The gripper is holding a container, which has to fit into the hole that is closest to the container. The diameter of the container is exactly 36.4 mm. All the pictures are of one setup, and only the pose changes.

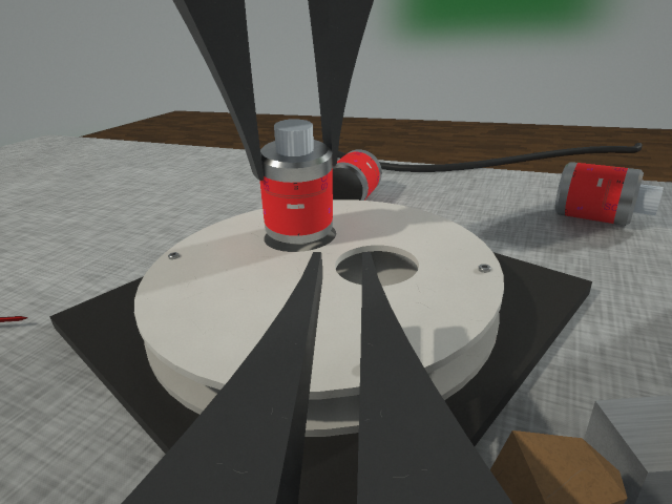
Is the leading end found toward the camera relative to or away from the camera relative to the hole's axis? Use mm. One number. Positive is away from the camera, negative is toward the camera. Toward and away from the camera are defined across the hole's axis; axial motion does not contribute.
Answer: +1
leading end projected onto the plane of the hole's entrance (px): (299, 234)
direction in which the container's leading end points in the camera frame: [0.00, 0.83, 0.56]

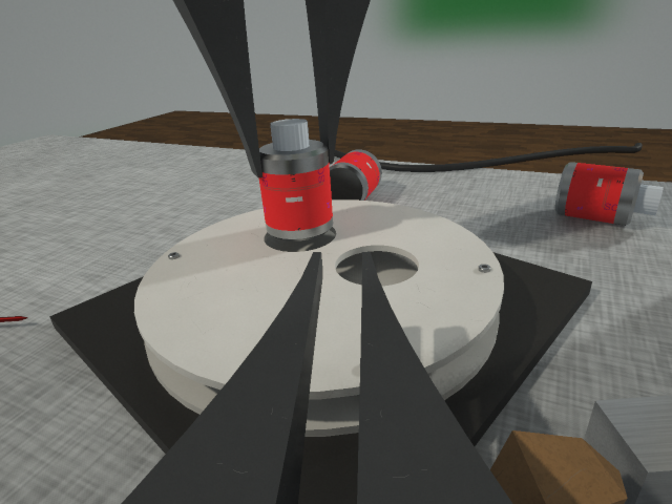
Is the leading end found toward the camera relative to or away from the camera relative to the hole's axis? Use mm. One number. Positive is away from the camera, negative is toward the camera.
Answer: +3
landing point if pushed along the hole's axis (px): (300, 233)
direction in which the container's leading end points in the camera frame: [0.06, 0.89, 0.44]

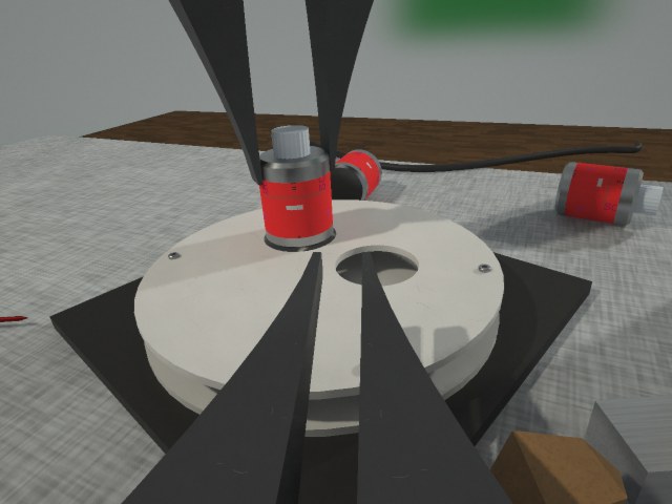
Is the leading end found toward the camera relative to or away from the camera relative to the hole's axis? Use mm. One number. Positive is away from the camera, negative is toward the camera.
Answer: 0
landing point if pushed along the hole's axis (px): (300, 235)
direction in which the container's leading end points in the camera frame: [0.05, 0.88, 0.46]

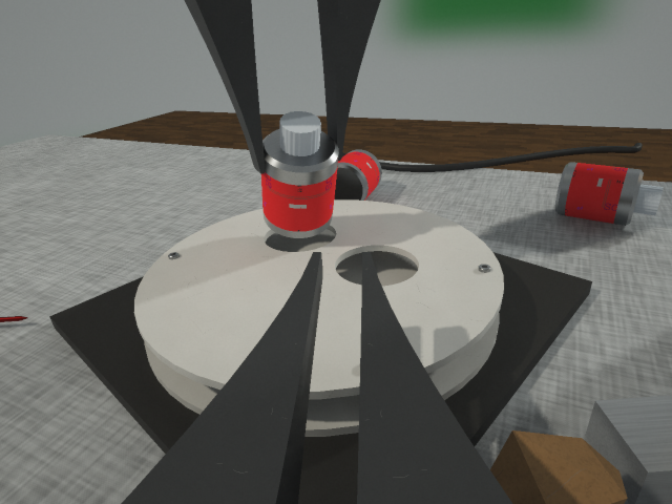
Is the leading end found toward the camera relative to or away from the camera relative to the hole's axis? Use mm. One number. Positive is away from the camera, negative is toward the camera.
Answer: 0
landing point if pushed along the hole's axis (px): (299, 234)
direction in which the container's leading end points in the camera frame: [-0.08, 0.68, 0.73]

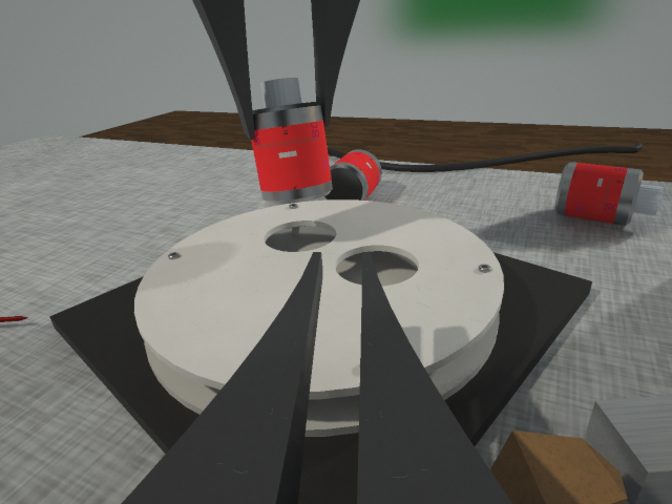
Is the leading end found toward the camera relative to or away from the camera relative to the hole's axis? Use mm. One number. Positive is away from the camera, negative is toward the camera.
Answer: -2
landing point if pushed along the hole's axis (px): (302, 236)
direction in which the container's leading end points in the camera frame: [0.14, 0.95, 0.29]

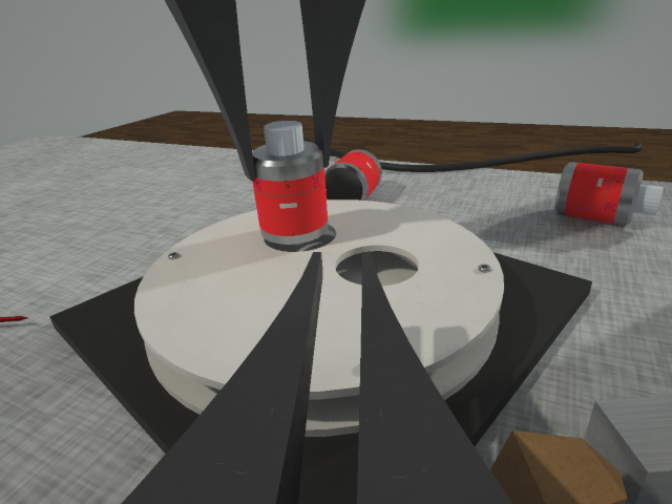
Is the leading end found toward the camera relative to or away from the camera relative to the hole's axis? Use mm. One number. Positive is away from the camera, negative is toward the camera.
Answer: -1
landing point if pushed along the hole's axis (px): (295, 236)
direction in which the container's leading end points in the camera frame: [0.06, 0.86, 0.50]

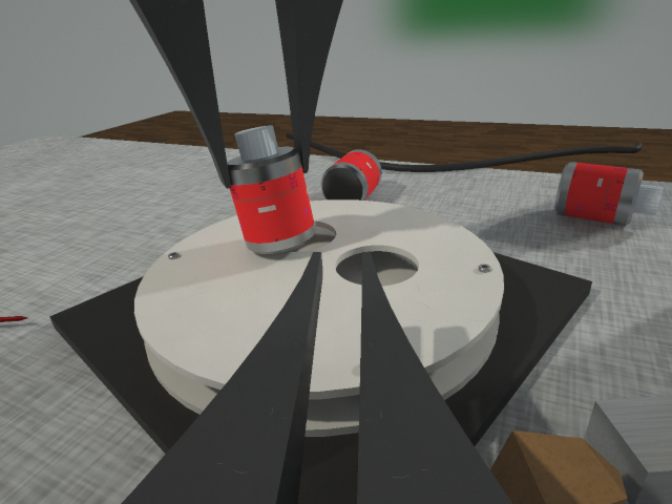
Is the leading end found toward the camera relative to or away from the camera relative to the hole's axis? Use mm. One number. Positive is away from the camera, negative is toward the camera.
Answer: -11
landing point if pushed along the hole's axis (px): (282, 246)
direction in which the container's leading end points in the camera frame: [0.19, 0.90, 0.38]

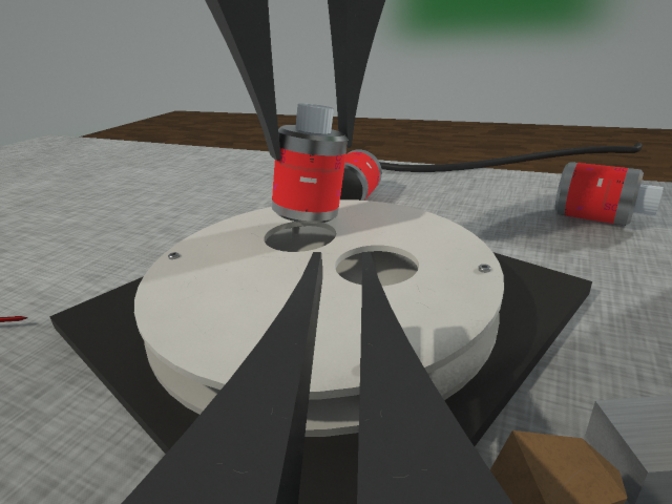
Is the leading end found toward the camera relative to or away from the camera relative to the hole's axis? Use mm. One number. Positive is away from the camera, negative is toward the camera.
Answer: +8
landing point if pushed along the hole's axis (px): (306, 228)
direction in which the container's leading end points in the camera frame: [-0.13, 0.92, 0.38]
